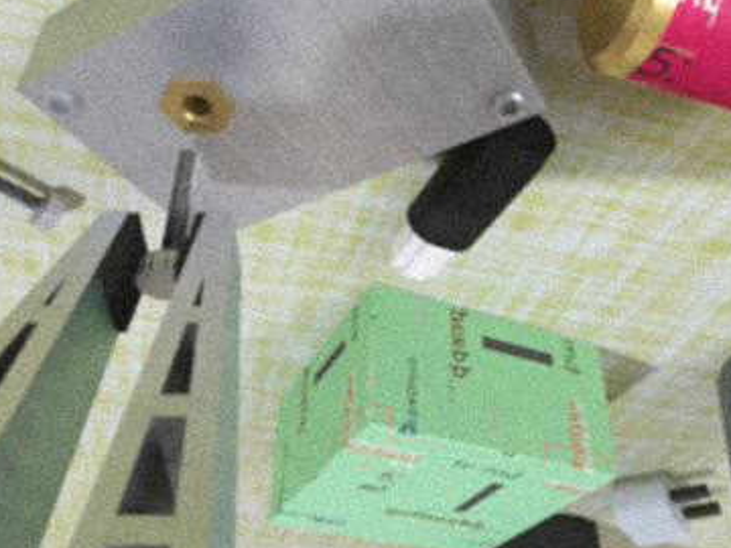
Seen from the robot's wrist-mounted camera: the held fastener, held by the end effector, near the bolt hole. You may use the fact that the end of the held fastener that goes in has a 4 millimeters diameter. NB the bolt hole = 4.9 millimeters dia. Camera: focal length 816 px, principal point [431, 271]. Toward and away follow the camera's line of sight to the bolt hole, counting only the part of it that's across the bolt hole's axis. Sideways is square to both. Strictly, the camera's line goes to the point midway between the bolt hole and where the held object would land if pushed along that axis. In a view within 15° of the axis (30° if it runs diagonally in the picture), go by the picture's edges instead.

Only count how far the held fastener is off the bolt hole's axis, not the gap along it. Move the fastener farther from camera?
No
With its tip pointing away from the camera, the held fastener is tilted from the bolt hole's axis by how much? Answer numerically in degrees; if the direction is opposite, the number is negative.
1
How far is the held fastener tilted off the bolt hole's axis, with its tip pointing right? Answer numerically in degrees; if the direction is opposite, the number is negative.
-1
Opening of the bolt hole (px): [196, 108]
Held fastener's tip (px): [190, 154]
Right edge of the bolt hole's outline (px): [210, 112]
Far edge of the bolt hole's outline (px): [194, 118]
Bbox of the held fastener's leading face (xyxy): [179, 147, 201, 162]
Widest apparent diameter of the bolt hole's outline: 29 px
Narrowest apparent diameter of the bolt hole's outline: 20 px
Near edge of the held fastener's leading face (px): [192, 147]
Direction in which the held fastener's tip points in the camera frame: [-0.04, -0.80, 0.60]
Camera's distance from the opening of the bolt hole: 15.4 cm
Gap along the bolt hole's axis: 3 mm
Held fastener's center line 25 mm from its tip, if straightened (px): [166, 262]
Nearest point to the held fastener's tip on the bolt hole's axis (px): [194, 118]
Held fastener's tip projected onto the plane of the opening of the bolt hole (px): [192, 145]
